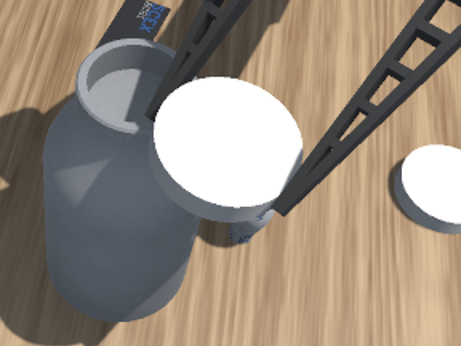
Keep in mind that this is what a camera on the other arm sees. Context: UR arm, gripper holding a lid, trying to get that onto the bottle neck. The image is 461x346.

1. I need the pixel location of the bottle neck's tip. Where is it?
(137, 82)

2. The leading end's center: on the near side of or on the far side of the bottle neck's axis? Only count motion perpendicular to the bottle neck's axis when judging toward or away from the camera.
Near side

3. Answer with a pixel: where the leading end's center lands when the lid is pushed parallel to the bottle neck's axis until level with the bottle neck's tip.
(219, 160)

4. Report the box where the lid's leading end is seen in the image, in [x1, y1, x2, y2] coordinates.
[148, 96, 291, 222]

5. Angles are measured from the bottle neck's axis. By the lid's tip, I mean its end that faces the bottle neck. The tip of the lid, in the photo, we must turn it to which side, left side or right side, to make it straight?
right

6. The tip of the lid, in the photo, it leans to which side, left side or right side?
left

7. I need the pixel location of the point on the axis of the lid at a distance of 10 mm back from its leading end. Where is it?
(227, 141)

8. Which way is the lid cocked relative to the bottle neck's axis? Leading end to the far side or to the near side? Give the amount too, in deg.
3° to the far side

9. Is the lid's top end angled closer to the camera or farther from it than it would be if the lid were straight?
It's angled closer to the camera.

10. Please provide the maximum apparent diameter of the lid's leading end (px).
147

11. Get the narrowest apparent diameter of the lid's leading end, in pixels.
122

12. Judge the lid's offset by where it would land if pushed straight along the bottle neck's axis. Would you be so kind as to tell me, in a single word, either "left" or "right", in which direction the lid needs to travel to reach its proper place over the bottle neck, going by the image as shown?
left

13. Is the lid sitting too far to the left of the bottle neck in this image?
No

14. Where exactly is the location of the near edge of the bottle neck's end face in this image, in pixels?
(126, 128)

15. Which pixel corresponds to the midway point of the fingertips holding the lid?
(211, 164)

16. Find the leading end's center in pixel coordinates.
(220, 156)

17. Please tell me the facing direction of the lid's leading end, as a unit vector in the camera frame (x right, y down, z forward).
[-0.11, 0.50, 0.86]
